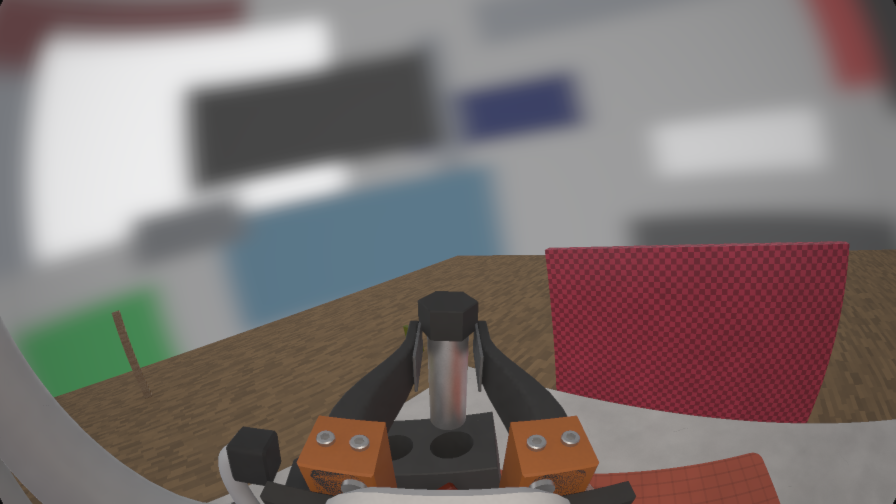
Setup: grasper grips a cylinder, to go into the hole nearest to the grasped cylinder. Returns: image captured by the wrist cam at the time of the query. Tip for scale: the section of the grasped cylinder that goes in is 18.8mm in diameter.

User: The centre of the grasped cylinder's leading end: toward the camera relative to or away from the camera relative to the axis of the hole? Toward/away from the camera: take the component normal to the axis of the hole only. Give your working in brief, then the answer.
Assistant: Leading end at x=448, y=417, hole at x=451, y=444
Gap along the axis ≈ 12.8 mm
Pushed straight in, it lands at x=452, y=435
Its miss has a component of 8.5 px away from the camera
Scale that way ≈ 1.1 px/mm
Offset = 8.5 / 1.1 = 7.7 mm
Final answer: away
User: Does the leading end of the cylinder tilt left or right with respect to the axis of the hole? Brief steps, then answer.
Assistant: Leading end at x=448, y=417
50 mm back along its center line: x=448, y=338
If it were straight, that would be at x=429, y=333
The difference has a component of 16.2 px right
At about 2.15 px/mm, that's 16.2 / 2.15 = 7.5 mm
Its back end leans asin(7.5 / 50) = 9° that way, so its leading end points left
Final answer: left
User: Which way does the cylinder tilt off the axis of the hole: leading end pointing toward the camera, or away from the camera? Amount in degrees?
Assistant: away, 10 deg
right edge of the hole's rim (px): x=473, y=439
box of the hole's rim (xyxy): [429, 431, 473, 458]
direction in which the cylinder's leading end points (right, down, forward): [0.00, 0.97, 0.25]
